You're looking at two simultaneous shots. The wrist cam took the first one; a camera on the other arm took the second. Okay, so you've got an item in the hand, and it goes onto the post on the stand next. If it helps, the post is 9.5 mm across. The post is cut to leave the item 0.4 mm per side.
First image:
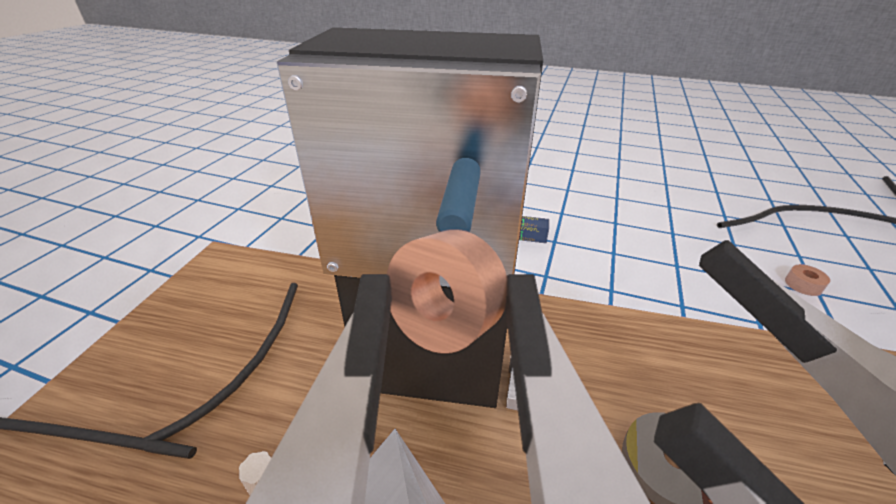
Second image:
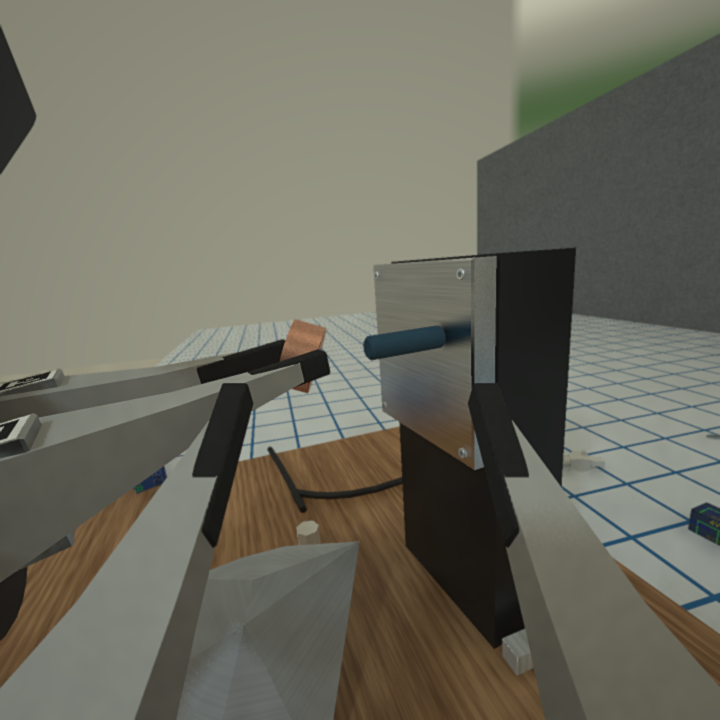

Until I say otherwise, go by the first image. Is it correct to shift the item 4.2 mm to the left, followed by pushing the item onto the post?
Not yet. Tilt the item's tail end 26 deg to the right and 18 deg further from the camera, pivoting on its leading end. Then make that move, and guide it straight on.
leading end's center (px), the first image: (459, 282)
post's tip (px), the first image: (453, 226)
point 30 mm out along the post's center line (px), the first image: (434, 306)
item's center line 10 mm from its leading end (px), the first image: (434, 295)
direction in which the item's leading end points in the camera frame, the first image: [0.51, -0.20, 0.84]
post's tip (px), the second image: (367, 348)
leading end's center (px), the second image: (317, 360)
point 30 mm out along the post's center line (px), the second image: (290, 361)
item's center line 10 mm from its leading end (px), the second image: (289, 352)
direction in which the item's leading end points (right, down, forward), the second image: [0.96, 0.27, 0.06]
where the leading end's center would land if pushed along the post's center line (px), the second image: (372, 351)
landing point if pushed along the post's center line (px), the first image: (468, 229)
